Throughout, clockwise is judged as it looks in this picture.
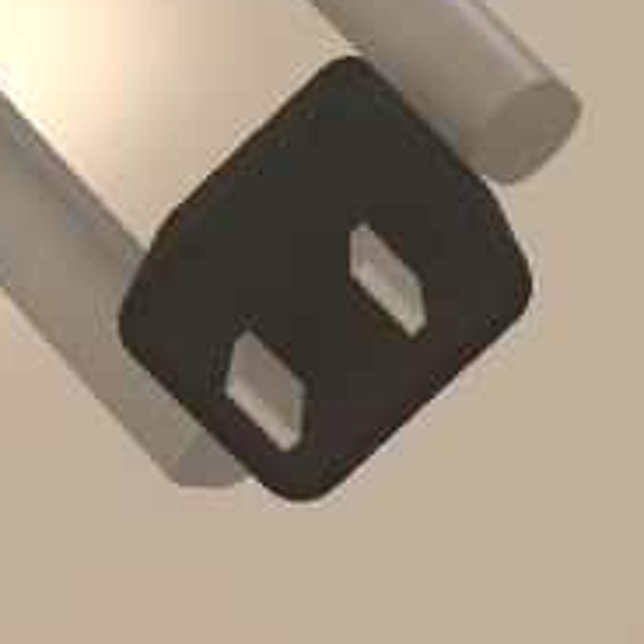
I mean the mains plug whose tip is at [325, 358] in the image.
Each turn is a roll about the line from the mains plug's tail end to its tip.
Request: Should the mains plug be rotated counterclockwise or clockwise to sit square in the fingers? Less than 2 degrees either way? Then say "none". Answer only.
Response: Counterclockwise

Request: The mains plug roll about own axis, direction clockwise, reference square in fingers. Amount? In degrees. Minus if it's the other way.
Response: +4
